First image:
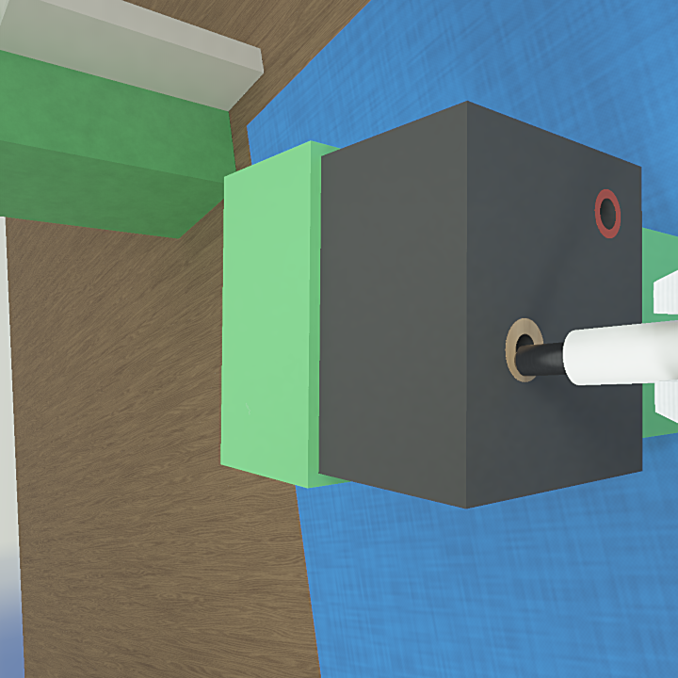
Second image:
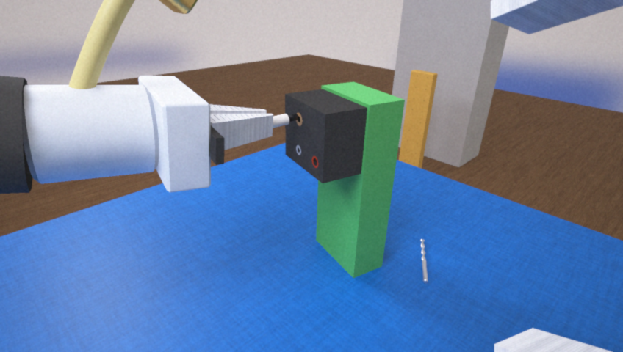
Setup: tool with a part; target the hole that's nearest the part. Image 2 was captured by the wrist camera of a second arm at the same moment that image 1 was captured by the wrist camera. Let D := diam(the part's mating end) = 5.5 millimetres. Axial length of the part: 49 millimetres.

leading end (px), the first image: [520, 361]
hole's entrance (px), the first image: [525, 350]
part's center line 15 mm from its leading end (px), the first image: [600, 356]
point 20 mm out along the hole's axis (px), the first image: [633, 349]
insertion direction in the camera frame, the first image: [-0.63, 0.01, 0.78]
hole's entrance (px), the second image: [298, 119]
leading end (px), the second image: [297, 116]
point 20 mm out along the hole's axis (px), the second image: [277, 122]
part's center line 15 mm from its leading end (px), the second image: [282, 120]
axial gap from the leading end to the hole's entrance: 0 mm
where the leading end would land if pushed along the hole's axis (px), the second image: [297, 116]
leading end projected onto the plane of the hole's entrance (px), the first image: [518, 361]
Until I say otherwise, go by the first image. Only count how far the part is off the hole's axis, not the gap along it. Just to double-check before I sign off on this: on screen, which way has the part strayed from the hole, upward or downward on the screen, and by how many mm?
Downward, 2 mm
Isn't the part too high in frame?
No
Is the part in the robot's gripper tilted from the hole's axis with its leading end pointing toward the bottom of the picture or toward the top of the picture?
down
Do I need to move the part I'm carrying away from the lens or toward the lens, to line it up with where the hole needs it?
I need to move it away from the lens.
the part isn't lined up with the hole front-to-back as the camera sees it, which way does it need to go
back, away from the camera
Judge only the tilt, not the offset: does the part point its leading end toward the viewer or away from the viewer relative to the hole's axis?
toward
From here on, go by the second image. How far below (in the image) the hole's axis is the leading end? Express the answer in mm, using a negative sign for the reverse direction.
-2
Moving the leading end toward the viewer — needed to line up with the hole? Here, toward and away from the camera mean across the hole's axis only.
yes
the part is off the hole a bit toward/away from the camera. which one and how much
away, 1 mm
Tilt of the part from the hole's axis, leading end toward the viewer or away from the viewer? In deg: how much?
3 deg away
